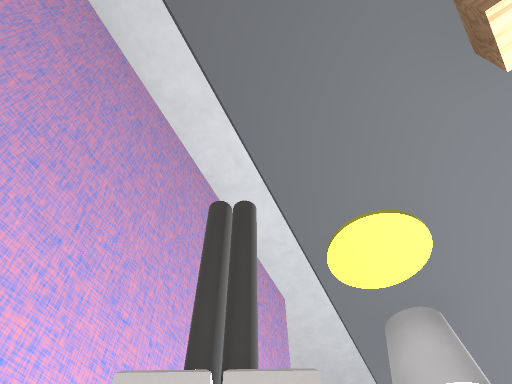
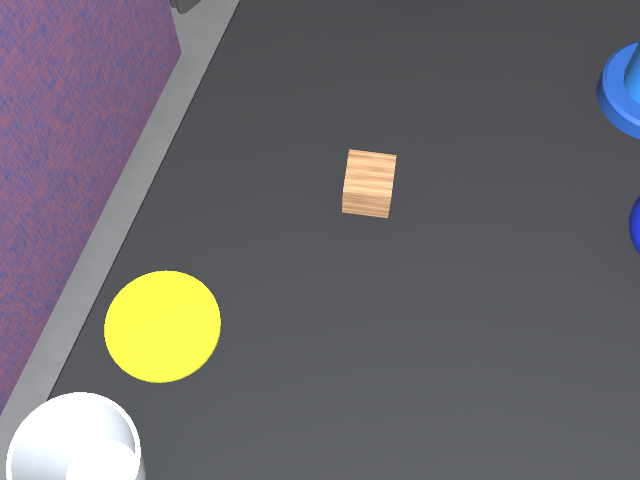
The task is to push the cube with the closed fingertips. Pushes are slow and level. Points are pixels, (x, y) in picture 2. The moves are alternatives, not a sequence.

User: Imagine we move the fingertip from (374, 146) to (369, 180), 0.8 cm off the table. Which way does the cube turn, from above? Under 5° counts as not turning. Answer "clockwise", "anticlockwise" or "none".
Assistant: none

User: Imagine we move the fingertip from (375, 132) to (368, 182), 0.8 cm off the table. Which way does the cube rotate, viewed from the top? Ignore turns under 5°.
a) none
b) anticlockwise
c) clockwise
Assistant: a

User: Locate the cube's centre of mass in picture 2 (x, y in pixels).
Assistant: (368, 184)
